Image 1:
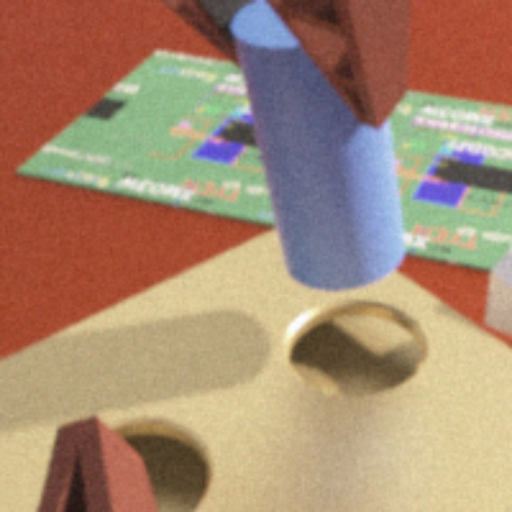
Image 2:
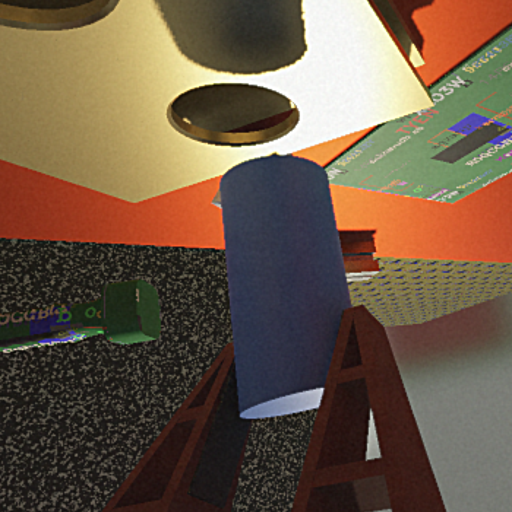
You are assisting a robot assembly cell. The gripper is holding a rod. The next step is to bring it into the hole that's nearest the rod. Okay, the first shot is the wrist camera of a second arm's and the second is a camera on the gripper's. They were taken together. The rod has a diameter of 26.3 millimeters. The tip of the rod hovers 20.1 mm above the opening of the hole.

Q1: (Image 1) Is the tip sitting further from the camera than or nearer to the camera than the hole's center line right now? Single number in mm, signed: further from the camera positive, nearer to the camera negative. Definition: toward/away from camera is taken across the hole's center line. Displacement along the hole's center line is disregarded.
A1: 7
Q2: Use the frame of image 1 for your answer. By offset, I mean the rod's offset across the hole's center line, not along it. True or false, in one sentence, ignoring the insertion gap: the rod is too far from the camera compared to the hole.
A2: True, it is too far from the camera.
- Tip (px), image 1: (344, 252)
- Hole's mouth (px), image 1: (355, 345)
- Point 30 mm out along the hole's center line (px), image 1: (353, 235)
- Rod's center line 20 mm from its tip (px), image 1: (330, 175)
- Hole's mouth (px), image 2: (236, 118)
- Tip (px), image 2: (275, 183)
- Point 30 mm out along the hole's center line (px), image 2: (247, 224)
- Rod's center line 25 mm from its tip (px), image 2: (288, 273)
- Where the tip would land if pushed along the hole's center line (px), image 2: (267, 115)
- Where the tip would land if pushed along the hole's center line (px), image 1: (346, 323)
